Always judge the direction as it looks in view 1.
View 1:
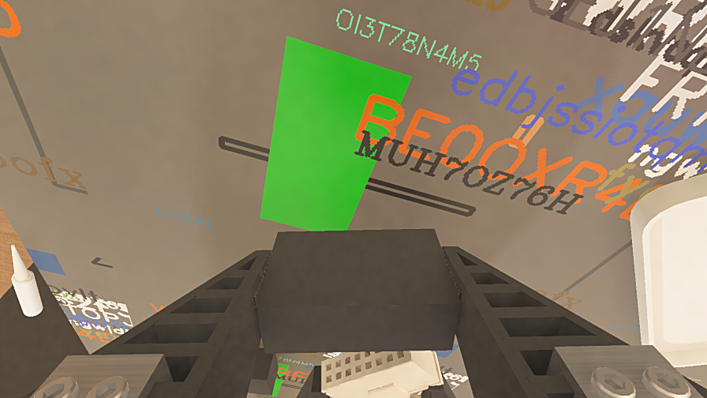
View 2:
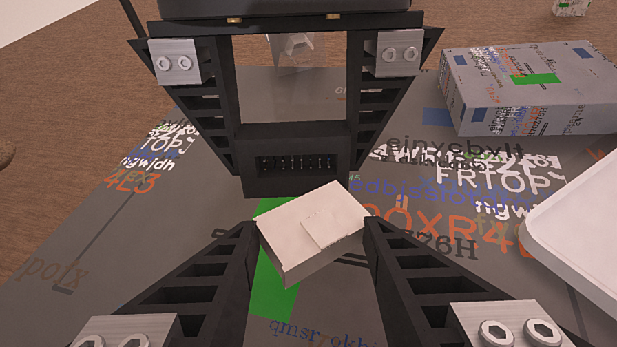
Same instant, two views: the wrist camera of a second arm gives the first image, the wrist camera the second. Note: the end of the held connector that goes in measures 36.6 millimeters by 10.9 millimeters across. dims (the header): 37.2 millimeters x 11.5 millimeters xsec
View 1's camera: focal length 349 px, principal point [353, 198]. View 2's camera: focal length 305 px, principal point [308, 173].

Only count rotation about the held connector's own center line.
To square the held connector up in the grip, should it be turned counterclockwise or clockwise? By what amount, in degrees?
3.6° clockwise
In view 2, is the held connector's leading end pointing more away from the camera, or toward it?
away
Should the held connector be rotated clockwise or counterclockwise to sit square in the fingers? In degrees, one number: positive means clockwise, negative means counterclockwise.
+3.6
